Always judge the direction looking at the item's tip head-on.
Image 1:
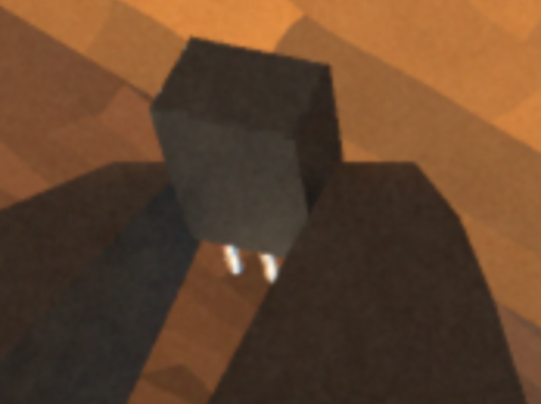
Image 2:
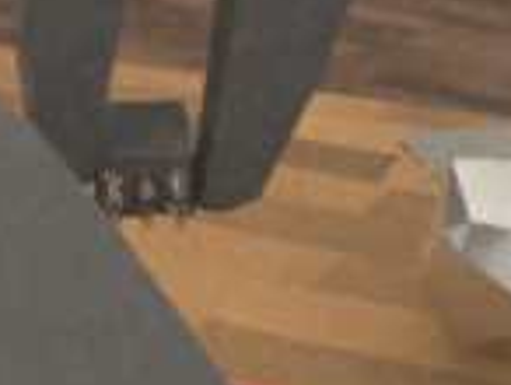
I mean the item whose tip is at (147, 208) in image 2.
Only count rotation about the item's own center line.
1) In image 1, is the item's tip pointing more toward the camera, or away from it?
Away
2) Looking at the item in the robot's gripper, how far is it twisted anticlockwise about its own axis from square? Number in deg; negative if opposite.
14
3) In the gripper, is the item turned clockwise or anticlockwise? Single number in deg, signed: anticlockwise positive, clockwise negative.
14
